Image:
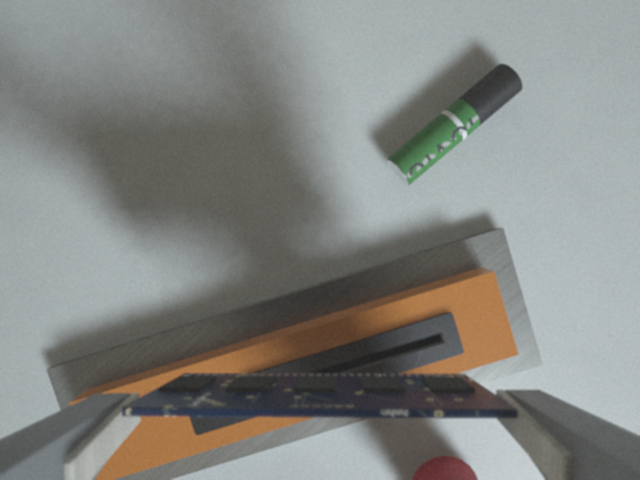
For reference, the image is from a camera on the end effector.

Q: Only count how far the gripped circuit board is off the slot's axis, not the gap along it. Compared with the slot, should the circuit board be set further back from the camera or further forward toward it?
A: Further back
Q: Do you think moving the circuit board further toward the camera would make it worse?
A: Yes
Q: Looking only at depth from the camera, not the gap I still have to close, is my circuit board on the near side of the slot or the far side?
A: It's on the near side.
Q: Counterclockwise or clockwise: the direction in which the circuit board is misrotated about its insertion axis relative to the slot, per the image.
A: clockwise
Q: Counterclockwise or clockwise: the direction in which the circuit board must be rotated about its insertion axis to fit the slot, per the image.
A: counterclockwise
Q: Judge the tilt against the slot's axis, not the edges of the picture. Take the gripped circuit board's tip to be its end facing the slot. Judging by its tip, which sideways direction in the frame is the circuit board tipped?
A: Right
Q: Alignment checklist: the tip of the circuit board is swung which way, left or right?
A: right
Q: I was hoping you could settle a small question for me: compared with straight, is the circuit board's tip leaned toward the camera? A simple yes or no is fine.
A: No
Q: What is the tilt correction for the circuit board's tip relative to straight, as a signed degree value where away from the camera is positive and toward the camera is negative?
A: -9.2°
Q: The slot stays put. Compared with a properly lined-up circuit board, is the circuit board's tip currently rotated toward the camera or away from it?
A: The tip is rotated 9.2° away from the camera.
